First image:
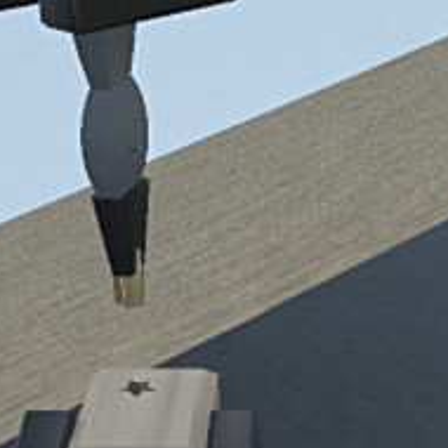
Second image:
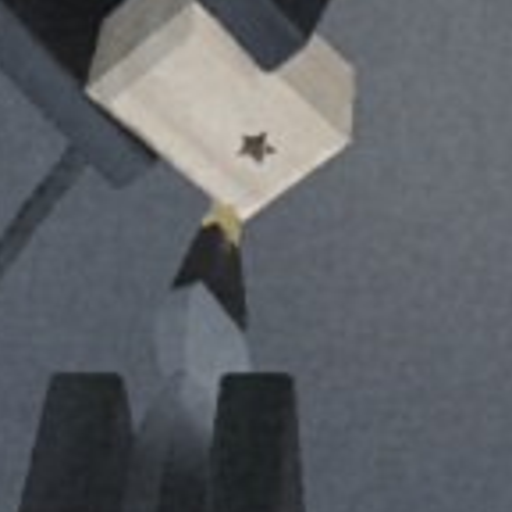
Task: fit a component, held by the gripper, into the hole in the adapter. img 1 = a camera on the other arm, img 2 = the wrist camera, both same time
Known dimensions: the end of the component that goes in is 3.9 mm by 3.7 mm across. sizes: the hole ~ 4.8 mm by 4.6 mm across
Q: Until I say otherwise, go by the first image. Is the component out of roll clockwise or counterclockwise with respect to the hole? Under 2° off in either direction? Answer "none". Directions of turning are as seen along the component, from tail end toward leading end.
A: clockwise
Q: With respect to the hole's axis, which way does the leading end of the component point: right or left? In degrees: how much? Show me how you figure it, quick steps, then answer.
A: Leading end at [131, 303]
30 mm back along its center line: [107, 53]
If it were straight, that would be at [107, 53]
The difference has a component of 0.0 px left
At about 9.3 px/mm, that's 0.0 / 9.3 = 0.0 mm
Its tail end leans asin(0.0 / 30) = 0° that way
Final answer: 0°
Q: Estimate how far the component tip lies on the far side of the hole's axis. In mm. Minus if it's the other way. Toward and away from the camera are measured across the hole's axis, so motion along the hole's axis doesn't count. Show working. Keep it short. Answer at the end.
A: The first image: leading end at [131, 303], hole at [137, 387]
The second image: leading end at [223, 213], hole at [255, 147]
Let g be the gap along the axis, d the offset away from the first image's camera, and s the offset to the right in the first image
s ≈ 0.3 mm
In the first image it looks 10.4 mm out along the axis: 0.87 g + 0.49 d = 10.4
In the second image it looks -2.5 mm across the axis (right is positive): 0.88 d - 0.48 s = -2.5
Solving: g = 13.5 mm, d = -2.7 mm
Final answer: -2.7
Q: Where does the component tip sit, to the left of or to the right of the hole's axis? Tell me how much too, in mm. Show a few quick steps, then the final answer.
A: Leading end at [131, 303], hole at [137, 387]
Gap along the axis ≈ 13.4 mm
Pushed straight in, it lands at [140, 397]
Its miss has a component of 2.0 px right
Scale that way ≈ 7.8 px/mm
Offset = 2.0 / 7.8 = 0.3 mm
Final answer: right, 0.3 mm
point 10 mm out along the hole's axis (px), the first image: [131, 318]
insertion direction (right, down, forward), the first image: [0.00, 0.85, 0.53]
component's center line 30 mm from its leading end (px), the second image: [193, 421]
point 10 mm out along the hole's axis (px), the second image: [248, 204]
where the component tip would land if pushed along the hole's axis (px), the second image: [234, 136]
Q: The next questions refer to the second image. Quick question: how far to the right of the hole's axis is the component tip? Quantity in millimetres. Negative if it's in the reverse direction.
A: -2.5
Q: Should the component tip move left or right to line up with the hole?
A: right
